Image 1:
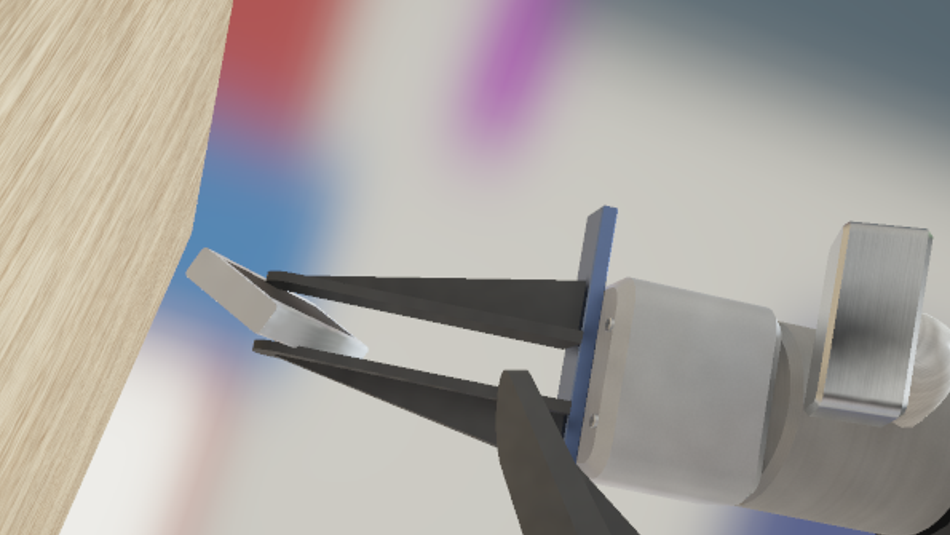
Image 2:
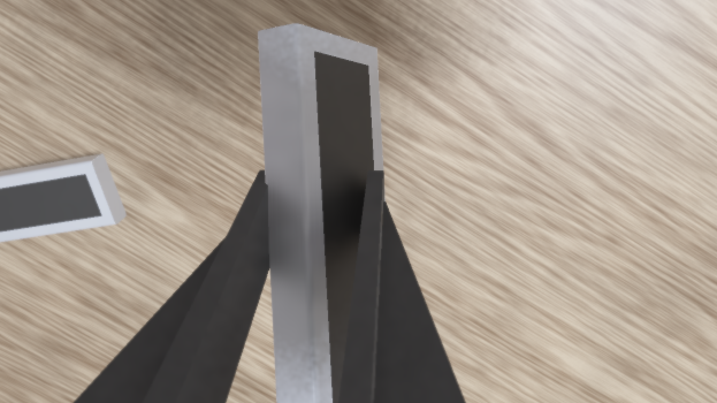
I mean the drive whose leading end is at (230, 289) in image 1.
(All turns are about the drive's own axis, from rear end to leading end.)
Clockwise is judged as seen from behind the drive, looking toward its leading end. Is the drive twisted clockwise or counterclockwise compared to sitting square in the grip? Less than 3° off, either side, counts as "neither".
counterclockwise

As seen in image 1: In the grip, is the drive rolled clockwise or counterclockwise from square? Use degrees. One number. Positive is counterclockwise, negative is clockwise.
-29.4
